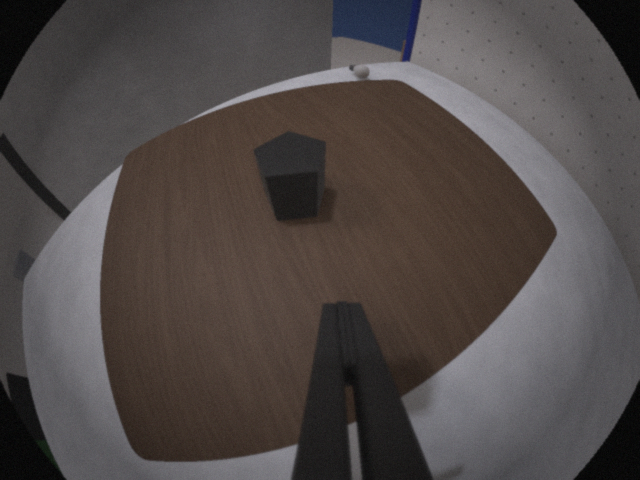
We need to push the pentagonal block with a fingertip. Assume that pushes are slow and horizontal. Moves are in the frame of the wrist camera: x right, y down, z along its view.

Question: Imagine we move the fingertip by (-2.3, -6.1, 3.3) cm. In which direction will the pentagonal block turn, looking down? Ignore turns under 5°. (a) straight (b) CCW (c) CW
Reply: a
